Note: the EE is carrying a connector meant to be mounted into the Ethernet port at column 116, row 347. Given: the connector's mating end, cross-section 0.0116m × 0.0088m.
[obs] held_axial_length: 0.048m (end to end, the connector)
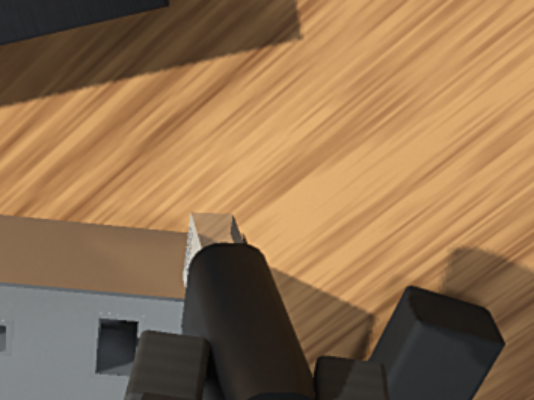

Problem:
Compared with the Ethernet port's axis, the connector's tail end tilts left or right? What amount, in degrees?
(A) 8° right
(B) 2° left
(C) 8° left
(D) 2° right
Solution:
A

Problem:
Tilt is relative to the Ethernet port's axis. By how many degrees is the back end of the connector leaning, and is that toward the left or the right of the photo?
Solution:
8°, toward the right.

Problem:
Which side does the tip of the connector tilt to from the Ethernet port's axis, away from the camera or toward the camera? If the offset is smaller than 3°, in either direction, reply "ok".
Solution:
ok

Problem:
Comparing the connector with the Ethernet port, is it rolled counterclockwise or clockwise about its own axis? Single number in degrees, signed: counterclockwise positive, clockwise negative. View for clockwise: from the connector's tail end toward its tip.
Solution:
0

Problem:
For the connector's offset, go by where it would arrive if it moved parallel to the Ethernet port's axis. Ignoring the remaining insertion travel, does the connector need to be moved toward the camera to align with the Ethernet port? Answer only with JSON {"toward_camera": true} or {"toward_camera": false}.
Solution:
{"toward_camera": false}

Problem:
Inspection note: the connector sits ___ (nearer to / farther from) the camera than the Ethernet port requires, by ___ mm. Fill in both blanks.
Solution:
Nearer to, 26.0 mm
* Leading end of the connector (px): (207, 245)
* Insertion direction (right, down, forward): [-0.03, -0.53, 0.84]
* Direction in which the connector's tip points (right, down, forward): [-0.17, -0.55, 0.82]
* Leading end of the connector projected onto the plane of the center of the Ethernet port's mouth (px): (206, 219)
